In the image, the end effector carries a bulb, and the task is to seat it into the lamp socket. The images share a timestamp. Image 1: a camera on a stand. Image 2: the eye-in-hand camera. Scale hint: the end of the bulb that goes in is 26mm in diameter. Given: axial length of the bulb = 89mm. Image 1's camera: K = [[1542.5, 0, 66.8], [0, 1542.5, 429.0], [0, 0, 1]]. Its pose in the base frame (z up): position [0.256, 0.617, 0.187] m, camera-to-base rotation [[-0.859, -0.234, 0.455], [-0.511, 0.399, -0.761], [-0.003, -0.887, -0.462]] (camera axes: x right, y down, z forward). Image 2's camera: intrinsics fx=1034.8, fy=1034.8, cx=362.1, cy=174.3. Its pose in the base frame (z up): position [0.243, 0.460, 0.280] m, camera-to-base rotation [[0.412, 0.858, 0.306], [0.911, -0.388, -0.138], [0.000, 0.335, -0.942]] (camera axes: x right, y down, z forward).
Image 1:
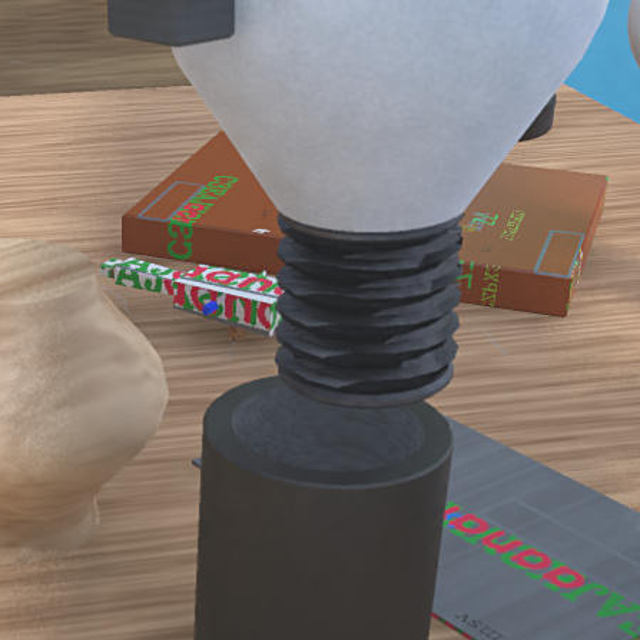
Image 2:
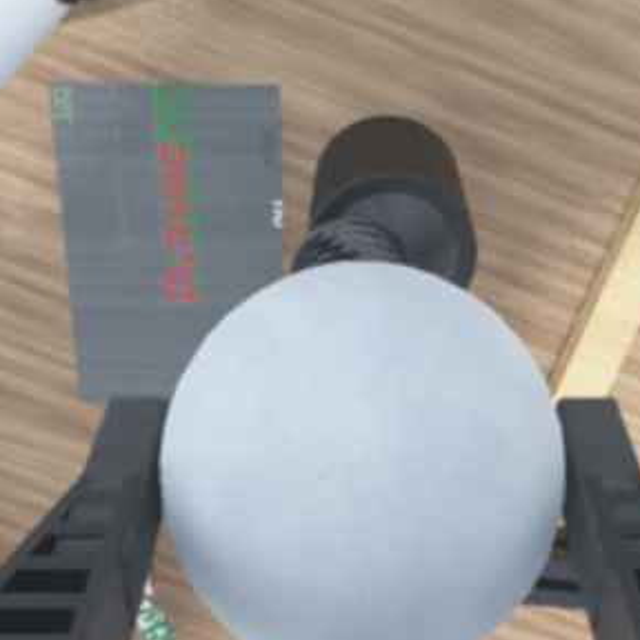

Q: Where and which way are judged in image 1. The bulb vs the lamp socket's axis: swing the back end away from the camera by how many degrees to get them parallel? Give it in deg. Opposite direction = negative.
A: -1
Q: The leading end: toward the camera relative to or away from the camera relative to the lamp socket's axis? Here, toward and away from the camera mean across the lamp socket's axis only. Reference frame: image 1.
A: Away
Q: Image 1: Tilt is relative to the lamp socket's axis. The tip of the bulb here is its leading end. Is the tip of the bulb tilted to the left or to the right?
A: The tip is tilted to the right.
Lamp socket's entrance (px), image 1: (327, 425)
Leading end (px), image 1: (364, 373)
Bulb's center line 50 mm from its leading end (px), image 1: (376, 23)
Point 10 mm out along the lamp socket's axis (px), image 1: (332, 361)
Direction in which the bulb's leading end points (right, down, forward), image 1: [0.06, 0.89, 0.44]
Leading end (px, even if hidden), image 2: (353, 271)
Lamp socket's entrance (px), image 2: (391, 255)
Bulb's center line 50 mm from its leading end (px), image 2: (360, 421)
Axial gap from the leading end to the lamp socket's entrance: 6 mm
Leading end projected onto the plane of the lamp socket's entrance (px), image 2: (353, 260)
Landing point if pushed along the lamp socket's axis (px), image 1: (361, 408)
